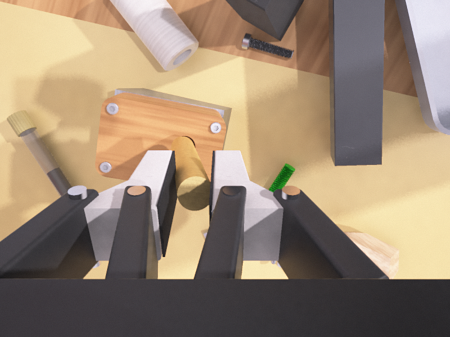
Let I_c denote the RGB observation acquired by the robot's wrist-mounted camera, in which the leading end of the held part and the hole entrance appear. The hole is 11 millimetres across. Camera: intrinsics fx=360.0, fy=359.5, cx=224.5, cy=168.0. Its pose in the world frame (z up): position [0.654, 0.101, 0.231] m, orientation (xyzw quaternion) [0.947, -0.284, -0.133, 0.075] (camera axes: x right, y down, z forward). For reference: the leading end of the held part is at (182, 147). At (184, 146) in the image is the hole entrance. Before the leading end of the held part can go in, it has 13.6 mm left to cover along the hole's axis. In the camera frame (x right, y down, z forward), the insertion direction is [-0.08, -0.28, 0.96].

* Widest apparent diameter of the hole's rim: 22 px
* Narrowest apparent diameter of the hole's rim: 21 px
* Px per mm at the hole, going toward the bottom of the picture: 1.9
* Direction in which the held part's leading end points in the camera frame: [-0.17, -0.26, 0.95]
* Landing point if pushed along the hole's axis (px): (183, 141)
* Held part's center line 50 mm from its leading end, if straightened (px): (178, 180)

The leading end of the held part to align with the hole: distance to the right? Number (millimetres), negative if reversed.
0.6

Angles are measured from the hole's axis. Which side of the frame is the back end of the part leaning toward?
Right

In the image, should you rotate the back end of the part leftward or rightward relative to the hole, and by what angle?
Leftward, 5°

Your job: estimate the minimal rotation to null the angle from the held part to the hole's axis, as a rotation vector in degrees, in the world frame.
[-2, -5, -1]

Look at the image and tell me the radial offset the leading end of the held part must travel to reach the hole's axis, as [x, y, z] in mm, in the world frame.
[-1.0, -2.4, -0.3]

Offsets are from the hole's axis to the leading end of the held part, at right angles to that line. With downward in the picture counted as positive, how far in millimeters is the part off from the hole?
-2.6 mm

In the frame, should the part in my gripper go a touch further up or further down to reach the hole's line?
down

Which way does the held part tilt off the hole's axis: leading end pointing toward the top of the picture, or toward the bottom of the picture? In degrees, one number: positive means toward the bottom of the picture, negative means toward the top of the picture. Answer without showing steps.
1
